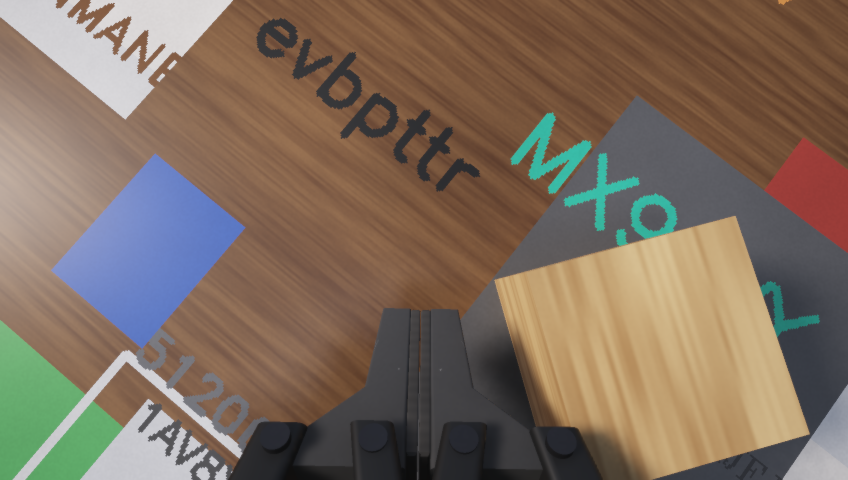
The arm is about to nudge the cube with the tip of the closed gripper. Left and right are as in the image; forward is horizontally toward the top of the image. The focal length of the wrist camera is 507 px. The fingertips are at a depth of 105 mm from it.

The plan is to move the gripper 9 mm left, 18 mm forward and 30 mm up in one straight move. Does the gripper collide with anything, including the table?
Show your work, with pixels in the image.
Path of the gripper's tip: [420, 328] to [360, 222]
Height above the table: 22 mm to 52 mm
Nothing is in the way.
Answer: No
